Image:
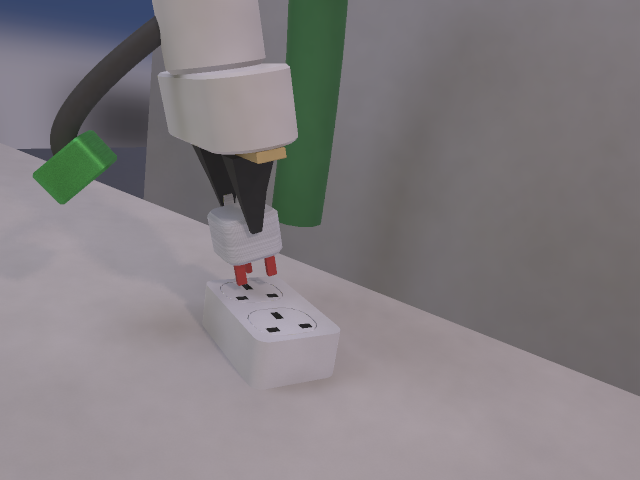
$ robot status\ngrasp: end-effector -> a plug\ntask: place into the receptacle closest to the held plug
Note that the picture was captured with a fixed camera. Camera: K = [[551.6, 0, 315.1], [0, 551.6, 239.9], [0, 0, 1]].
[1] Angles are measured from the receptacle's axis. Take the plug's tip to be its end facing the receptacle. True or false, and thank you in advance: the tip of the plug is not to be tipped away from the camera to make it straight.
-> True
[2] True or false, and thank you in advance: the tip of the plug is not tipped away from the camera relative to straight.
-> False
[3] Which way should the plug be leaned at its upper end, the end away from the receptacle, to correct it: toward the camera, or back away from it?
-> Back away from it
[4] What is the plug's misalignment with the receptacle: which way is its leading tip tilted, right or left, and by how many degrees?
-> Right, 15 degrees
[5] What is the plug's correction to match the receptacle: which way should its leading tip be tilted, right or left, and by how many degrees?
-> Left, 15 degrees
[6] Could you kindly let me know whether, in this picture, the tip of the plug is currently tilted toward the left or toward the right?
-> The tip is tilted toward the right.
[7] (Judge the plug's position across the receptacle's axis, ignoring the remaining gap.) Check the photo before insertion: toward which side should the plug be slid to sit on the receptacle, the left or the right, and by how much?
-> The right, 1.1 mm
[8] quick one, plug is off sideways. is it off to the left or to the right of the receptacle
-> to the left
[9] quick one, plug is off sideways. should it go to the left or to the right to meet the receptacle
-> to the right
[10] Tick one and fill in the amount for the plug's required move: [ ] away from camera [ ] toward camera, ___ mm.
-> Toward camera, 10.2 mm
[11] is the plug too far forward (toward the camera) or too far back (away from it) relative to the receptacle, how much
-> too far back, 10.2 mm
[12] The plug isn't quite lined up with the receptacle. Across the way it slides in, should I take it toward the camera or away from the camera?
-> toward
